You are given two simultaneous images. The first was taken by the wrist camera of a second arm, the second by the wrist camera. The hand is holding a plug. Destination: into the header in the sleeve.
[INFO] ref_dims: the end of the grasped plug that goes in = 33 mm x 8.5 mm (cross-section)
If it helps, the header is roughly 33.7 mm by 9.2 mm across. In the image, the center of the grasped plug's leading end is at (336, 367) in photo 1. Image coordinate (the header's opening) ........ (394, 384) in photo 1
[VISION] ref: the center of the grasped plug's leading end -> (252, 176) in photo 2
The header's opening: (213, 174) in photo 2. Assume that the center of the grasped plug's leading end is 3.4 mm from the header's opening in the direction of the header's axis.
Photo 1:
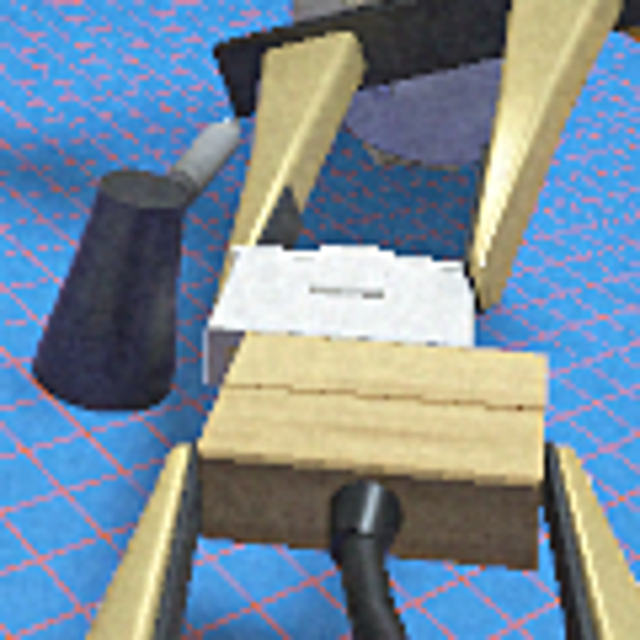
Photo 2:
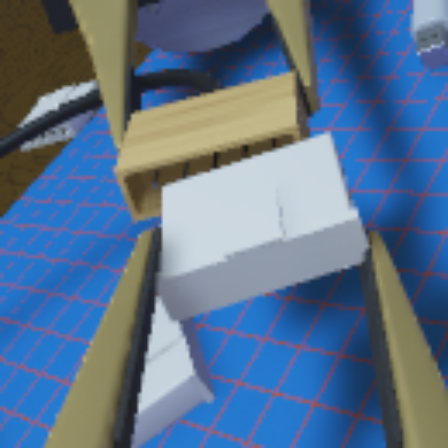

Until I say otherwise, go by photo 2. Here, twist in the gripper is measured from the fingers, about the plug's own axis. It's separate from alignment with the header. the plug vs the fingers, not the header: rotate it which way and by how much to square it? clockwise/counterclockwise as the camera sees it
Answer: clockwise, 19°
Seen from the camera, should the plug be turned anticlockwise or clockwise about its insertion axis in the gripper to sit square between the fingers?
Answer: Clockwise
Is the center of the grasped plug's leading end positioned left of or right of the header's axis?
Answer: Right
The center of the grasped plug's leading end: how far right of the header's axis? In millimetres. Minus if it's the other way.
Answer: 7.3
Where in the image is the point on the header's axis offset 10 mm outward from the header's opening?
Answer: (210, 204)
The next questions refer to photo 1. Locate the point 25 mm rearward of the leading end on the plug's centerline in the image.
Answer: (354, 284)
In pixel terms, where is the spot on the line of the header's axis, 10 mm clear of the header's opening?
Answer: (404, 340)
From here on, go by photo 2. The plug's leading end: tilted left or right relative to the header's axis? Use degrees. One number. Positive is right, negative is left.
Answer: -5
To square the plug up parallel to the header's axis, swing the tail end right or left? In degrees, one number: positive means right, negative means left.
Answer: -5
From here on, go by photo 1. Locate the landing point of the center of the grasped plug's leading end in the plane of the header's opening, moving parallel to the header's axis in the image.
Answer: (332, 382)
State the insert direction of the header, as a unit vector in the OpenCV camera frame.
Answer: [-0.14, 0.34, -0.93]
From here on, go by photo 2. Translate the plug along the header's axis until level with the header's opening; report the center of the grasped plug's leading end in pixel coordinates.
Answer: (253, 166)
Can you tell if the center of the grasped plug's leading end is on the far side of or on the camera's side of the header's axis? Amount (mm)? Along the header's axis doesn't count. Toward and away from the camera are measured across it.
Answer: Camera's side, 2.3 mm
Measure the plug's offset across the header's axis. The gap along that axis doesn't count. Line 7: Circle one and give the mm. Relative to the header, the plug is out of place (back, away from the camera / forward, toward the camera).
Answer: Forward, toward the camera, 2.3 mm
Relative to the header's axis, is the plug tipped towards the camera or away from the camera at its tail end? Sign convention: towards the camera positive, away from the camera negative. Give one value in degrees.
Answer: -4
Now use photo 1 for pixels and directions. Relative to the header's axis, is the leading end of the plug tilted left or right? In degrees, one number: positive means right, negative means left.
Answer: 2
